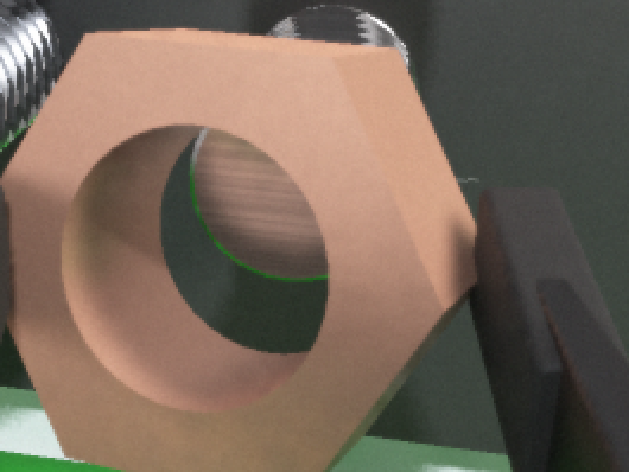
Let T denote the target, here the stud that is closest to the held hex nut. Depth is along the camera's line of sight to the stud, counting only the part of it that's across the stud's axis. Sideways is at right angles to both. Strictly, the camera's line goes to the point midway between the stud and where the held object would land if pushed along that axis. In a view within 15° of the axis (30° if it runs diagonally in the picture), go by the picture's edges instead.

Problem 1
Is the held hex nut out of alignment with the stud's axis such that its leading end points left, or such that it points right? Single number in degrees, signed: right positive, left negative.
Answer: 15
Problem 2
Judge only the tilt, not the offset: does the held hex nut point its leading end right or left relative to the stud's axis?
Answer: Right
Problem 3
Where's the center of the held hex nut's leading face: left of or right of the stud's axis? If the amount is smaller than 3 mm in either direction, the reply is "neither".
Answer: neither
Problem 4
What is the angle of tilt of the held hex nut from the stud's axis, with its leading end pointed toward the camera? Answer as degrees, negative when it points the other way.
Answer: -6
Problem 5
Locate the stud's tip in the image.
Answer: [292, 186]
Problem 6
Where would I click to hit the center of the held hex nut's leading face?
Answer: [273, 231]
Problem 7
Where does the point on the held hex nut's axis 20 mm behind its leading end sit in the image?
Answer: [191, 269]
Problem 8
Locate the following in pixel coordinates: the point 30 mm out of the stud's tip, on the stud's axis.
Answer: [245, 301]
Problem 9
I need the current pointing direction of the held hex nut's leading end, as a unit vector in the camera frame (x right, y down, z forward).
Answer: [0.37, -0.14, 0.92]
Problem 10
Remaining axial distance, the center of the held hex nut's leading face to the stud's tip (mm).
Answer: 12 mm
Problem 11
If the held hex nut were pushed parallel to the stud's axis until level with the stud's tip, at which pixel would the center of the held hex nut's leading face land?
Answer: [290, 189]
